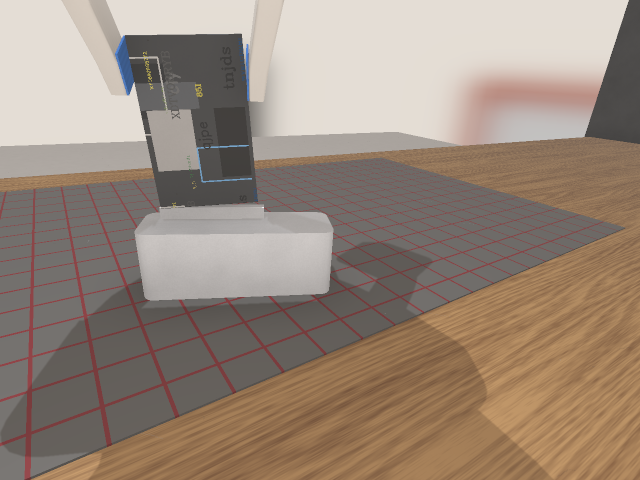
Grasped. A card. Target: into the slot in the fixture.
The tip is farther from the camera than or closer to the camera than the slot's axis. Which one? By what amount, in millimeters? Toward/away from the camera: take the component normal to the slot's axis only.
closer, 5.9 mm
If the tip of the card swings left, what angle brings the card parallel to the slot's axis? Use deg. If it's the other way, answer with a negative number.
4
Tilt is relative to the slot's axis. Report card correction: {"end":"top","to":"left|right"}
{"end":"top","to":"right"}
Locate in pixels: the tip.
(210, 205)
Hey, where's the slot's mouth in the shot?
(213, 205)
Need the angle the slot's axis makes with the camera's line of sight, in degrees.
72°
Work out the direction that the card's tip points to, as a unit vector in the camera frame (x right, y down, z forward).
[0.02, 0.91, 0.41]
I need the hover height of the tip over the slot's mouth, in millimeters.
2.3 mm
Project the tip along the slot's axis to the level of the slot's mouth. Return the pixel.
(210, 208)
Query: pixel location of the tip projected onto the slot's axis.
(213, 201)
